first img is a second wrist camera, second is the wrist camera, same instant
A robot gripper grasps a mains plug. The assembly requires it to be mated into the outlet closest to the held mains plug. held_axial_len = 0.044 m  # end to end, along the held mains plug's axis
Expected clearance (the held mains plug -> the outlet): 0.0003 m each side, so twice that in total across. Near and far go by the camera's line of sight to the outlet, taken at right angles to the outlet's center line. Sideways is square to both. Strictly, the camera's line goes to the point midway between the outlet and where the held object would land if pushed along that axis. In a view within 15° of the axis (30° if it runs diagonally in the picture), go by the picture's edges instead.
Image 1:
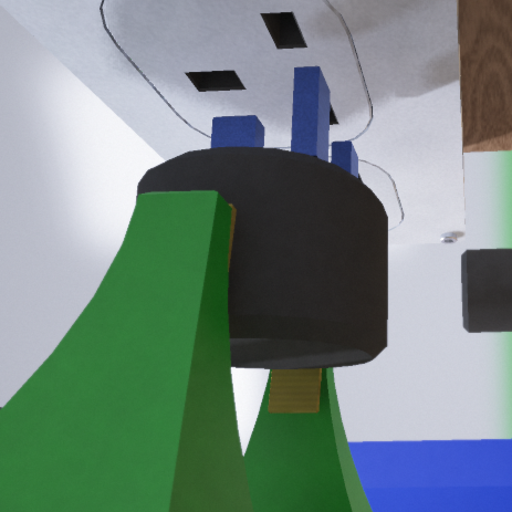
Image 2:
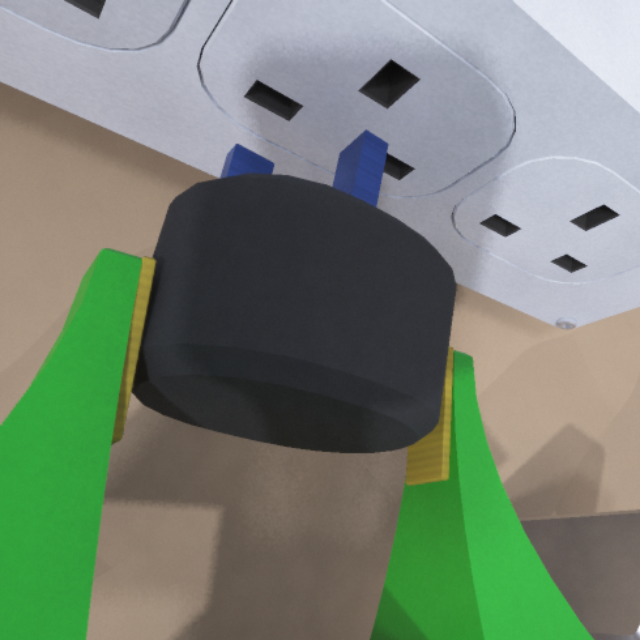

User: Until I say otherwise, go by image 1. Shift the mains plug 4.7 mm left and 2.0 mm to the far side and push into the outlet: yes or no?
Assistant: No. Tilt the mains plug's tail end 3° to the near side, pivoting on its tip. Then make that move, and guide it straight in.
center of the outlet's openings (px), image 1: [255, 79]
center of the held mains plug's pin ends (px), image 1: [279, 118]
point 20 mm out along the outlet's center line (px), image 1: [247, 175]
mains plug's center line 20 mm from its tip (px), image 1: [274, 221]
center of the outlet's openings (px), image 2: [363, 108]
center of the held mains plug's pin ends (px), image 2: [340, 166]
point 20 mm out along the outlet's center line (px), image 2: [347, 214]
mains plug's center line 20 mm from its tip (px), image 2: [317, 272]
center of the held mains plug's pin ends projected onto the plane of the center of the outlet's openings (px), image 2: [347, 123]
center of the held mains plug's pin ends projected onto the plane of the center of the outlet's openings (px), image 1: [282, 78]
